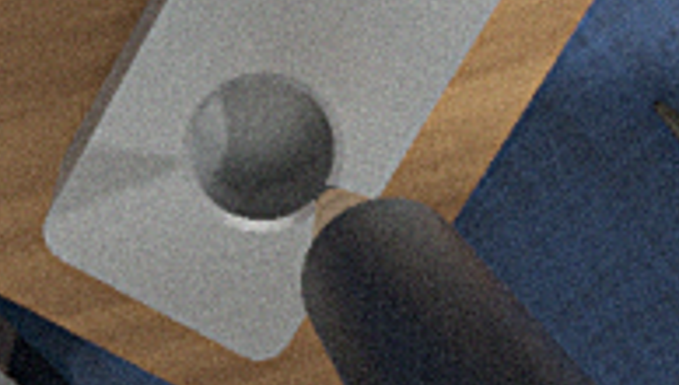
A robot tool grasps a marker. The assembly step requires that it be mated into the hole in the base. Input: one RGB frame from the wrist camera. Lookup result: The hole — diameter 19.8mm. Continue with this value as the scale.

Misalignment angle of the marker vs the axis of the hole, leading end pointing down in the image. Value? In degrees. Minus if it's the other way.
0
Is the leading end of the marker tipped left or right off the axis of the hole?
Left
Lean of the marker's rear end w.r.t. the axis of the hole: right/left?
Right
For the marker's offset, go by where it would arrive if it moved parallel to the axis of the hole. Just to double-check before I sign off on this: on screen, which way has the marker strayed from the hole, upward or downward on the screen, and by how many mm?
Upward, 1.0 mm
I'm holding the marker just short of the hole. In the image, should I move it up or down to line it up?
down
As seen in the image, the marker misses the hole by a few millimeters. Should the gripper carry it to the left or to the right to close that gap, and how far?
To the left, 6.4 mm
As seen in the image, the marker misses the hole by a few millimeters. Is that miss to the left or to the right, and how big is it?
To the right, 6.4 mm
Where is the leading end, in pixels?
(322, 190)
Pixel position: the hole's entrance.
(263, 153)
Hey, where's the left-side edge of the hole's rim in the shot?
(190, 153)
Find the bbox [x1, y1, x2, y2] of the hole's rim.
[191, 82, 335, 222]
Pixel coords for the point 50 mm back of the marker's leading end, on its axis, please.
(409, 315)
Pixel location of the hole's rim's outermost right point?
(335, 153)
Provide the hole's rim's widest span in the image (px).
145 px
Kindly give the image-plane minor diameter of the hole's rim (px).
140 px
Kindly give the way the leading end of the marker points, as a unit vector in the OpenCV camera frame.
[-0.09, -0.31, 0.94]
